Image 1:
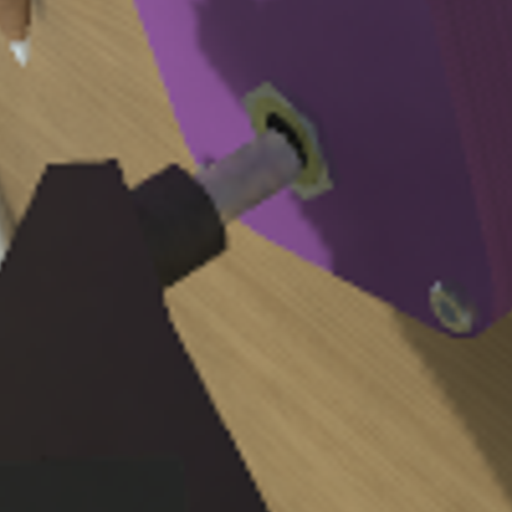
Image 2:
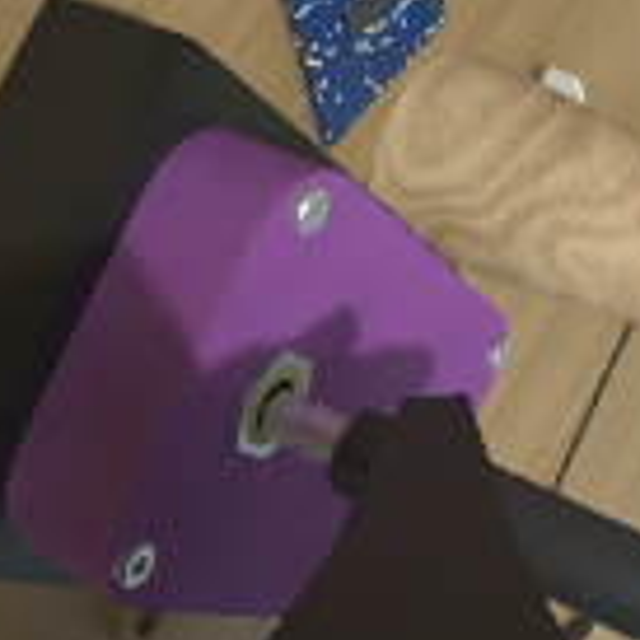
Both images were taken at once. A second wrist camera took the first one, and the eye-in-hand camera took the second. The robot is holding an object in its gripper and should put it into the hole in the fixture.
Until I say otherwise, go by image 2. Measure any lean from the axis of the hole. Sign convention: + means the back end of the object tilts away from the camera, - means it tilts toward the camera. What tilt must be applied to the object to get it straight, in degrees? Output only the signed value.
+2

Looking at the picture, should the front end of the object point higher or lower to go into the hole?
higher

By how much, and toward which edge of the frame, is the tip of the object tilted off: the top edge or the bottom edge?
2° toward the bottom edge

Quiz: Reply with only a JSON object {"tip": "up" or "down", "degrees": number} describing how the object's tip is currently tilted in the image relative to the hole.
{"tip": "down", "degrees": 2}
